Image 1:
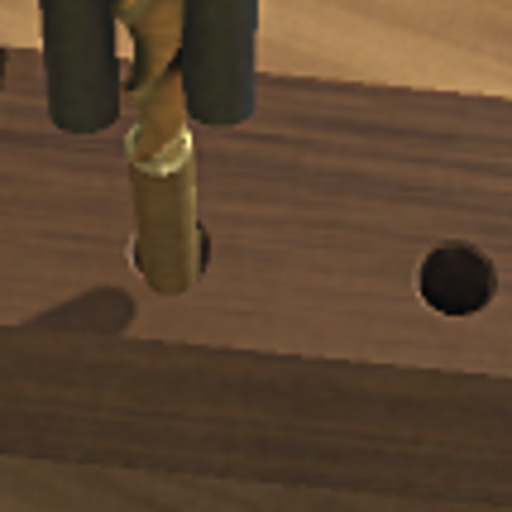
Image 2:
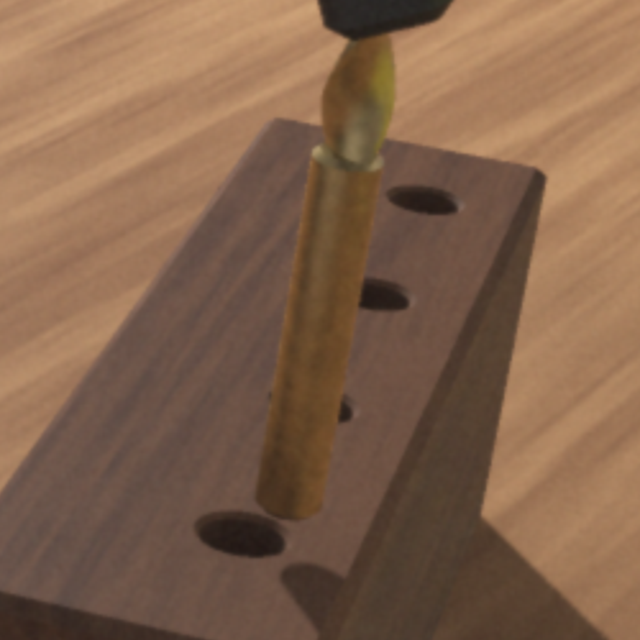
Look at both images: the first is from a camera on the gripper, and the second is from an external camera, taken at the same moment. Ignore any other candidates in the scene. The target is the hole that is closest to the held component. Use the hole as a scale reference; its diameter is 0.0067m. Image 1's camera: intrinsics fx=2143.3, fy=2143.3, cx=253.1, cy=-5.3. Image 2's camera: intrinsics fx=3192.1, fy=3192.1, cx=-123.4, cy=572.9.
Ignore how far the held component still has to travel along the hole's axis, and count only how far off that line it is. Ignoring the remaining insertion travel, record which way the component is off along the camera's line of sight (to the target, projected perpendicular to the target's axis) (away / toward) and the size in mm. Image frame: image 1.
Toward, 3 mm
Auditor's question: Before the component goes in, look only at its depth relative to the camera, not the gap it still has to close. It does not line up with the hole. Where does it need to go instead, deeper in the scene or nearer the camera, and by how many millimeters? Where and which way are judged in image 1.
Deeper in the scene, 3 mm
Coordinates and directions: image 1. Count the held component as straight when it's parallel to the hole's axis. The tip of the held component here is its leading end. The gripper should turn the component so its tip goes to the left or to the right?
So the tip goes to the left.
